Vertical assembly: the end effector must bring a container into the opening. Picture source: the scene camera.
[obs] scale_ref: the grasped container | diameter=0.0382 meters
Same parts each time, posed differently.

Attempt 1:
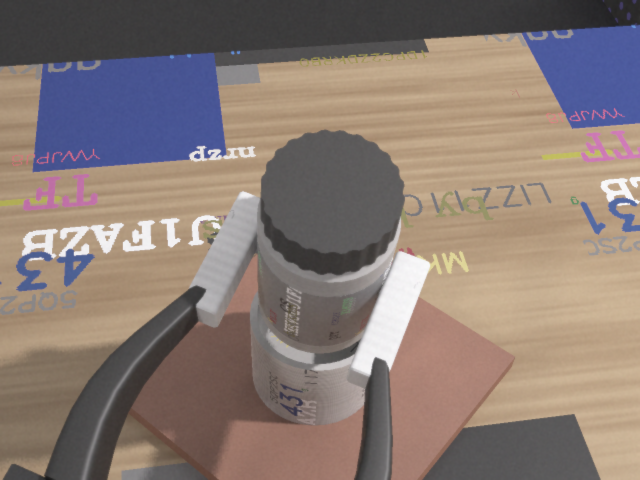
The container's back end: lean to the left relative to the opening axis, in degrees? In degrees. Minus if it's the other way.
-1.9
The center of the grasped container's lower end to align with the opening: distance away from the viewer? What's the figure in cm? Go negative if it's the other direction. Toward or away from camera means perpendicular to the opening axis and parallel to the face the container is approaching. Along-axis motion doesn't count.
0.38
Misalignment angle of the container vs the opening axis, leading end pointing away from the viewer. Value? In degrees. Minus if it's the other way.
13.9
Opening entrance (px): (317, 313)
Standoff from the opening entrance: 1.28 cm

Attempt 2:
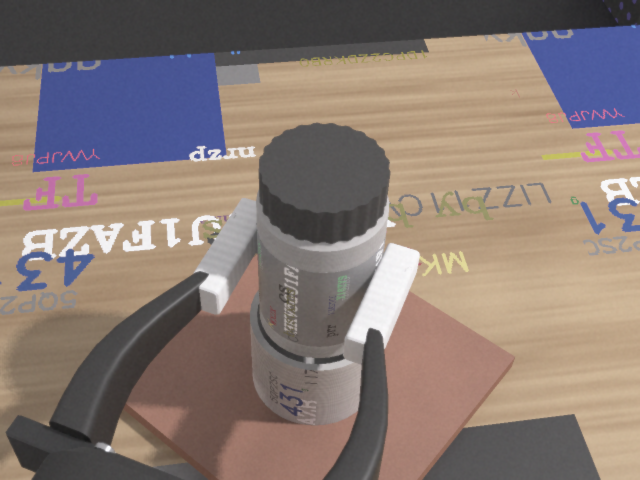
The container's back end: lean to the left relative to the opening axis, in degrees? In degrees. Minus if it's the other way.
0.0
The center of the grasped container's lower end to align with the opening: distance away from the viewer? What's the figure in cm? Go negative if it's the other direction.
0.00
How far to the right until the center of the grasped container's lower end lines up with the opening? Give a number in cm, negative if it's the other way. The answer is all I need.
0.00
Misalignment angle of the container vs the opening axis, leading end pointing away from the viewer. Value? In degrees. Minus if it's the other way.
0.0
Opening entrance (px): (317, 313)
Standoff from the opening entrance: 0.01 cm

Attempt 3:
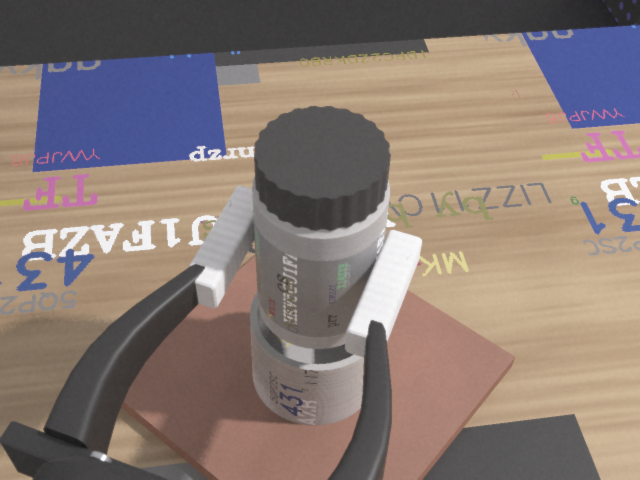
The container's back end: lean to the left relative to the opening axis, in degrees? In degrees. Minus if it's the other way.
0.6
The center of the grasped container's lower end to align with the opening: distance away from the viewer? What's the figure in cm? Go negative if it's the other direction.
0.23
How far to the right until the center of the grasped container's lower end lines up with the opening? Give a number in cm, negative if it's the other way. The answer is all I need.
0.01
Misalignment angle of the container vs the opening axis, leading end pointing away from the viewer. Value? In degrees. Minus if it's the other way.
0.6
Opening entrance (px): (317, 313)
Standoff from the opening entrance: 0.86 cm

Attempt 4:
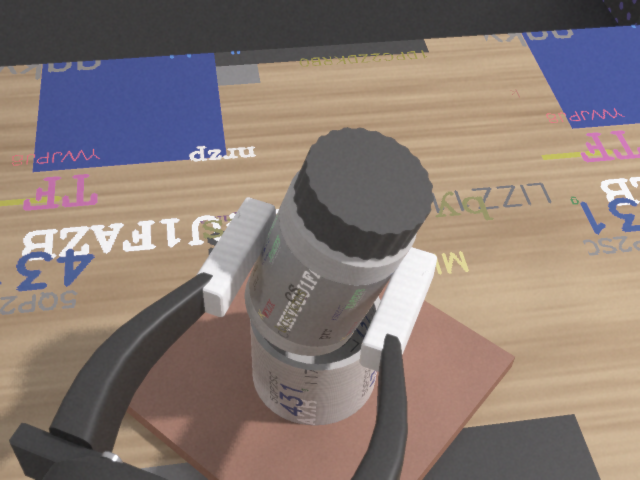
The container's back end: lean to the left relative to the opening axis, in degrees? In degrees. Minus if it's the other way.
-15.6
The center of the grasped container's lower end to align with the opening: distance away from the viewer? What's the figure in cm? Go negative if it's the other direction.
0.16
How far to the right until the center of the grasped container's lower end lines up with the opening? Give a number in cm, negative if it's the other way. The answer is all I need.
0.56
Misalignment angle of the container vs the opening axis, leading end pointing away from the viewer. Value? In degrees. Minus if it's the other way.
5.2
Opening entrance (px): (317, 313)
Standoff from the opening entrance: 0.58 cm

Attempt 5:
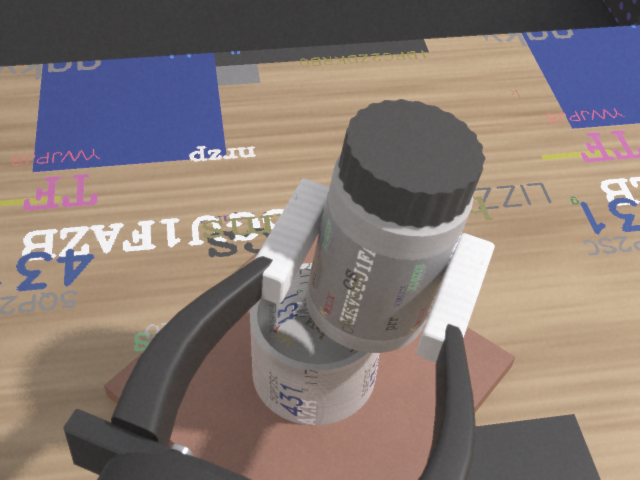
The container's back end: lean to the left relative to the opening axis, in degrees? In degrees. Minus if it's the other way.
-6.9
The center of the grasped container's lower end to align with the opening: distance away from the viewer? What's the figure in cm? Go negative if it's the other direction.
0.77
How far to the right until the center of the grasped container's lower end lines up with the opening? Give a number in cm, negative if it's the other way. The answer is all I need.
-1.52
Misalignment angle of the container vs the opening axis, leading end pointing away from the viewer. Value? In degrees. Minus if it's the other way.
-1.4
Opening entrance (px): (317, 313)
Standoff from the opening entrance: 1.63 cm

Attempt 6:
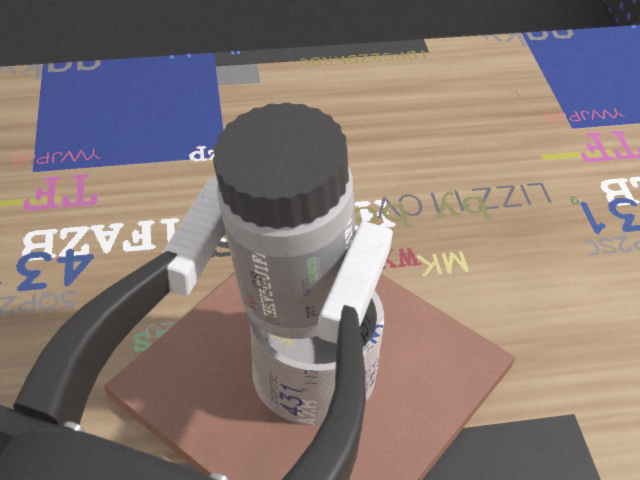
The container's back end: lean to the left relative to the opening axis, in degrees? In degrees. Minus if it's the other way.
5.5
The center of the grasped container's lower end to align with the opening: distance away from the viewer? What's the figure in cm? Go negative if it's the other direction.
-0.30
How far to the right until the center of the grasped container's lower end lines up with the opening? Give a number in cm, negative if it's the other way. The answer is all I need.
0.59
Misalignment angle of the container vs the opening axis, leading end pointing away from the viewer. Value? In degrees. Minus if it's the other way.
3.3
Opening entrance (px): (317, 313)
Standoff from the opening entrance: 0.70 cm

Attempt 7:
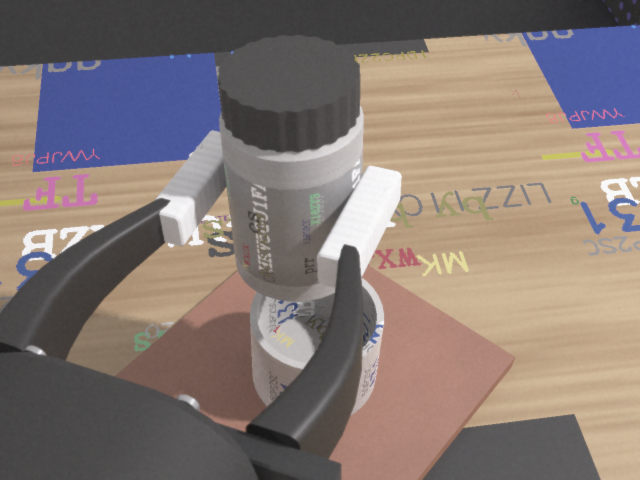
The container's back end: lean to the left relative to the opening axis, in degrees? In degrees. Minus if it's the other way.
3.1
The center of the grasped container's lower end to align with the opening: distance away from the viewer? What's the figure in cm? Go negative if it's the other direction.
0.14
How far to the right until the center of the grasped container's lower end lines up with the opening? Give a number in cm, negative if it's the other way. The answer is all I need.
0.65
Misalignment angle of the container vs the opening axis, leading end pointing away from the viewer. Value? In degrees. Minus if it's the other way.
-4.8
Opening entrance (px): (317, 313)
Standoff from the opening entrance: 2.85 cm

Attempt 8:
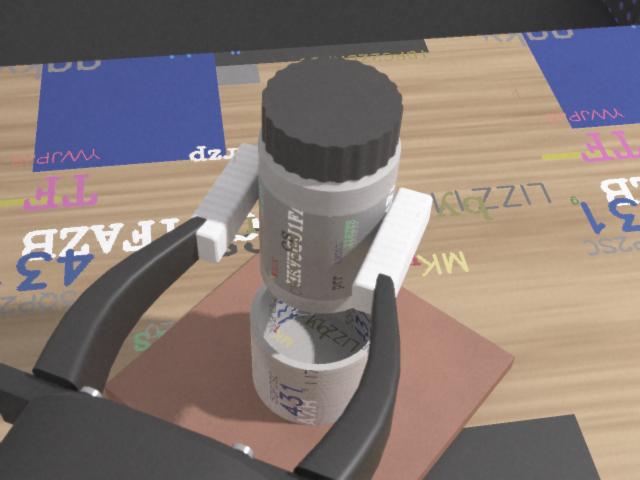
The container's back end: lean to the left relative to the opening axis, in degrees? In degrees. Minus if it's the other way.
-0.6
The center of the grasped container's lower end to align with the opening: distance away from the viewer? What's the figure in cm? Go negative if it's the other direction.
-0.03
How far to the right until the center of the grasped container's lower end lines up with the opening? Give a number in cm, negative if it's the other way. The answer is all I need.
-0.05
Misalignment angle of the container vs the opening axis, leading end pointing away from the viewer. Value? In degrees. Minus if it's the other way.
0.2
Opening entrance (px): (317, 313)
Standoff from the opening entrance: 2.30 cm
